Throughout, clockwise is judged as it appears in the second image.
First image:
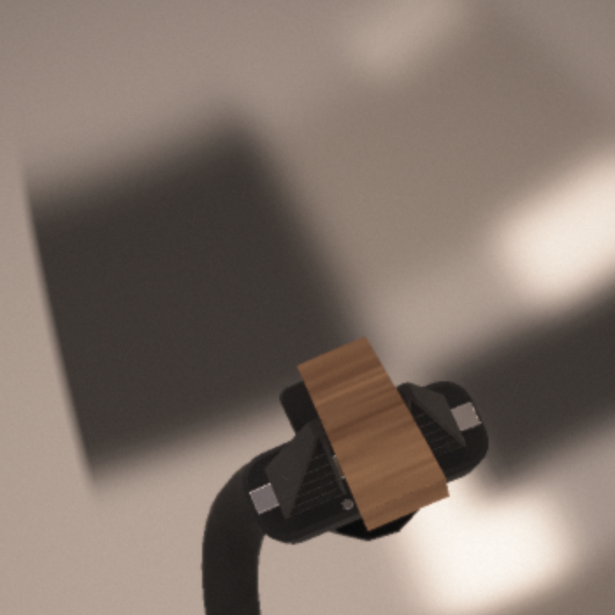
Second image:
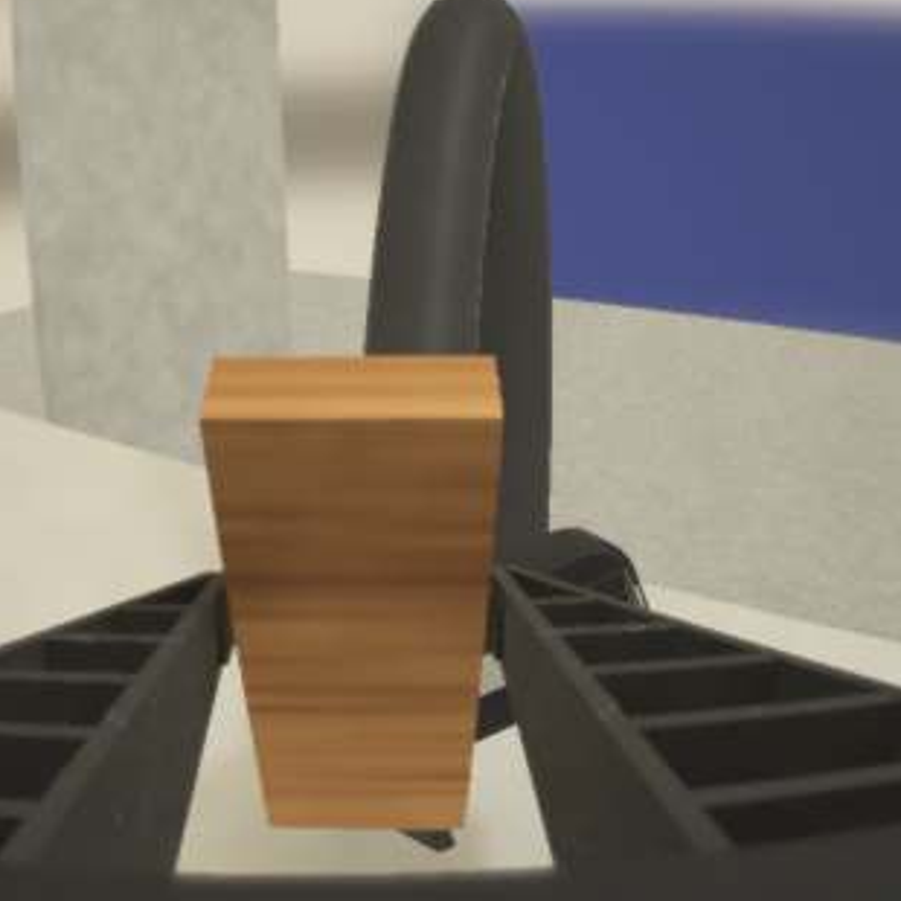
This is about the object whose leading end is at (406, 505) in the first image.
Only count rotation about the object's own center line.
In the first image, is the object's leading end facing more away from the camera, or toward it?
toward
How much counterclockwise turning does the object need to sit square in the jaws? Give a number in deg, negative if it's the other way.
2
